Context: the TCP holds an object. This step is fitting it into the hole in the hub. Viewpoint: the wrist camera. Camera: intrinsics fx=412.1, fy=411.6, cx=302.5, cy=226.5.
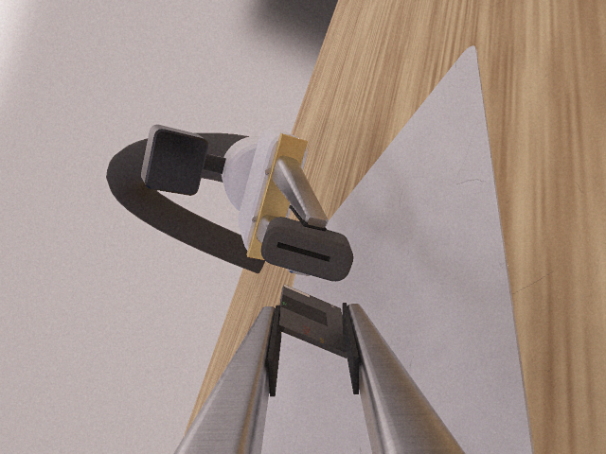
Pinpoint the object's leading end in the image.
[311, 298]
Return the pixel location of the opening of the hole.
[303, 252]
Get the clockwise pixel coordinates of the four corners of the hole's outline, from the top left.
[278, 241], [330, 256], [329, 262], [276, 247]
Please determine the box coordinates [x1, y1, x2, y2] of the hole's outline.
[276, 241, 330, 262]
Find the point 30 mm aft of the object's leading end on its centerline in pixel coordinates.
[313, 338]
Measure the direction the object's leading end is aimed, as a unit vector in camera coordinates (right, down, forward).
[0.00, -0.25, 0.97]
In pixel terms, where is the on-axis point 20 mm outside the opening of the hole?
[303, 267]
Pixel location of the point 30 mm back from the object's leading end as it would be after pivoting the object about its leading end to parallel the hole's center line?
[313, 338]
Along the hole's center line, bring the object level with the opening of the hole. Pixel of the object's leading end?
[310, 272]
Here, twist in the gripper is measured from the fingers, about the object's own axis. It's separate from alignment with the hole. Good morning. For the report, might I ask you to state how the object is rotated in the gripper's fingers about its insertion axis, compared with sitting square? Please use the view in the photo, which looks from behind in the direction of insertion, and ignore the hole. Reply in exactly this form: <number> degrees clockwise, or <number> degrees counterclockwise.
27 degrees clockwise
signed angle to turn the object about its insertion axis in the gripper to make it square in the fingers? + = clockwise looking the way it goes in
-27°
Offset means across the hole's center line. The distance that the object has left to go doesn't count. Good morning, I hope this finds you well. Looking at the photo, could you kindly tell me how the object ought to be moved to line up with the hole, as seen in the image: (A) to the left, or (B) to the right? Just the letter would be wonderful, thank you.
A
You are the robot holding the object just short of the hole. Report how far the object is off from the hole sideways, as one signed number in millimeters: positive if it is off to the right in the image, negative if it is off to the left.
+2.9 mm
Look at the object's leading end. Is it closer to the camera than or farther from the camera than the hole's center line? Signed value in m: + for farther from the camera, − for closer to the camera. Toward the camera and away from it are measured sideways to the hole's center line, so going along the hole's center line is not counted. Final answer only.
0.0096
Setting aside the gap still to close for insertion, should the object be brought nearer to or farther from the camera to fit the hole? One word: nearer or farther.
nearer
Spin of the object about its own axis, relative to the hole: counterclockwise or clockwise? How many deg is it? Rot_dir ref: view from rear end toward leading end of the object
clockwise, 8°
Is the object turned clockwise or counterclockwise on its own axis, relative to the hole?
clockwise
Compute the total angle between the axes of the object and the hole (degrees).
0°
